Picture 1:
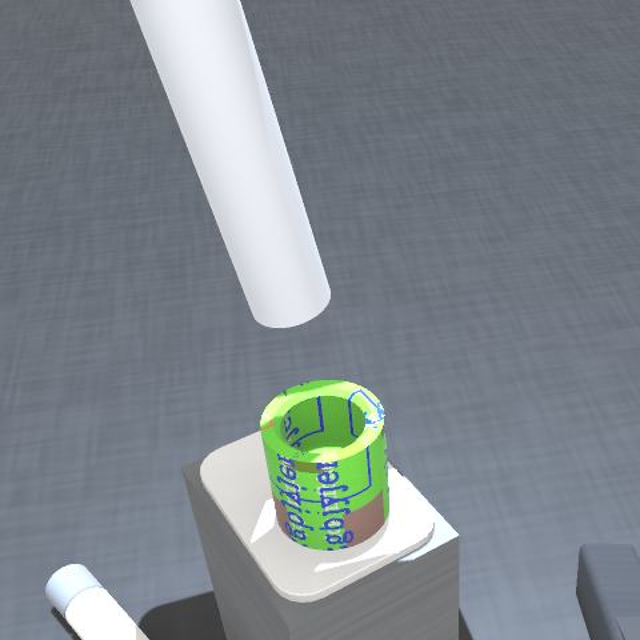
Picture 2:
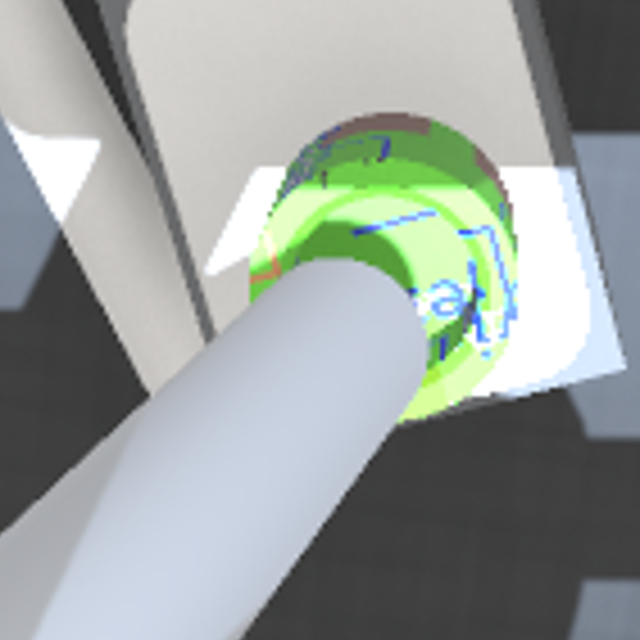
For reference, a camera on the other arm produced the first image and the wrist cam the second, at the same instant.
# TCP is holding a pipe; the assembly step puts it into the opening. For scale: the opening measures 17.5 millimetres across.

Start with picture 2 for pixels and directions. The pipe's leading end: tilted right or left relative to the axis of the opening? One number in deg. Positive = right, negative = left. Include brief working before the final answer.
Leading end at (339, 346)
50 mm back along its center line: (173, 534)
If it were straight, that would be at (300, 537)
The difference has a component of 128.9 px left
At about 15.58 px/mm, that's 128.9 / 15.58 = 8.3 mm
Its back end leans asin(8.3 / 50) = 10° that way, so its leading end points right
So: +10
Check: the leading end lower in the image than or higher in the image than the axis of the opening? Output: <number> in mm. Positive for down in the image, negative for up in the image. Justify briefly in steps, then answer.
Leading end at (339, 346), opening at (384, 292)
Gap along the axis ≈ 28.3 mm
Pushed straight in, it lands at (354, 271)
Its miss has a component of 20.9 px up in the image
Scale that way ≈ 10.54 px/mm
Offset = 20.9 / 10.54 = 2.0 mm
So: -2.0
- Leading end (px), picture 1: (291, 301)
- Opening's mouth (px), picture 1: (322, 419)
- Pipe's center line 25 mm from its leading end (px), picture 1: (250, 184)
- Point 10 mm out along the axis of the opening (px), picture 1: (317, 381)
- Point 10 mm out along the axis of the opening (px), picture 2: (380, 317)
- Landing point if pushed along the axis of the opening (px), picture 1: (307, 416)
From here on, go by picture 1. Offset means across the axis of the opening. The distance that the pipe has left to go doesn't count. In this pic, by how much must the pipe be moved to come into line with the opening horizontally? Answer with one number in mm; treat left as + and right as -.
-3.0 mm
